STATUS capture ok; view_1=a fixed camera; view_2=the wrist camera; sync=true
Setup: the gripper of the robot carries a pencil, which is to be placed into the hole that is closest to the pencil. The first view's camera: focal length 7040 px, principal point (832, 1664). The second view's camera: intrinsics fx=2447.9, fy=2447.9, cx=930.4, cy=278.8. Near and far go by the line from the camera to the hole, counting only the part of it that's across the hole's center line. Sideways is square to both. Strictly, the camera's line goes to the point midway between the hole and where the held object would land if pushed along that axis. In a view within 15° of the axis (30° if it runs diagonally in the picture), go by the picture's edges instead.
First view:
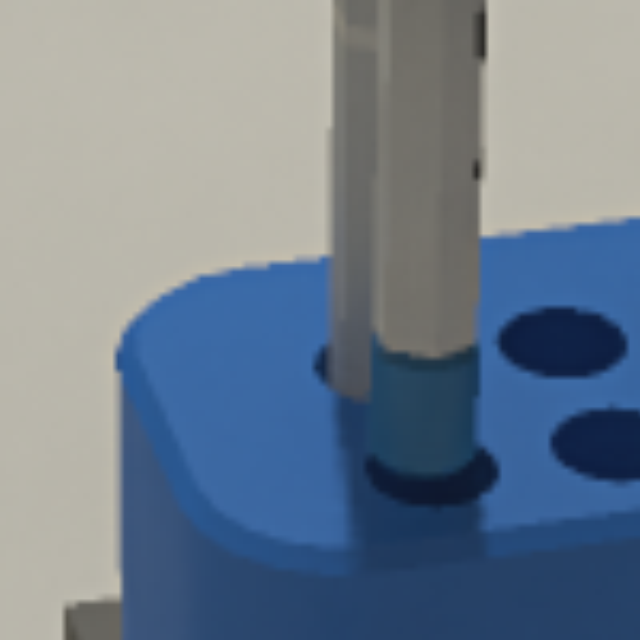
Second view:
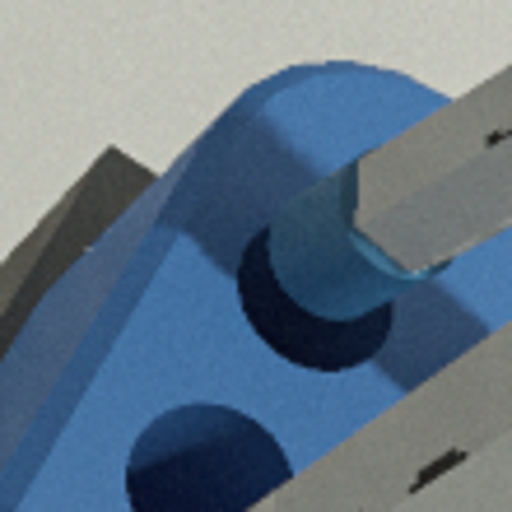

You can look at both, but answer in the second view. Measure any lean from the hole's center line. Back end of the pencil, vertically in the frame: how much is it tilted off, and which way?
5.7°, down
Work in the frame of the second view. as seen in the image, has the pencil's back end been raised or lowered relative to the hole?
it's been lowered.
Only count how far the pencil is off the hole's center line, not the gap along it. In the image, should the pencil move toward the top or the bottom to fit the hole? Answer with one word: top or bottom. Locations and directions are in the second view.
bottom
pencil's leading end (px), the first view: (422, 459)
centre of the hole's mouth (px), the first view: (432, 469)
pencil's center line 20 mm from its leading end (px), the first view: (427, 213)
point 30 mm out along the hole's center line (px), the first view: (439, 117)
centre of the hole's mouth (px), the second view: (317, 293)
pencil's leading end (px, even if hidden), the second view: (322, 259)
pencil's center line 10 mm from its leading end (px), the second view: (409, 208)
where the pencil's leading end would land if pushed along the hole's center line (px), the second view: (310, 270)
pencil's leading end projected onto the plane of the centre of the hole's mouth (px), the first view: (422, 478)
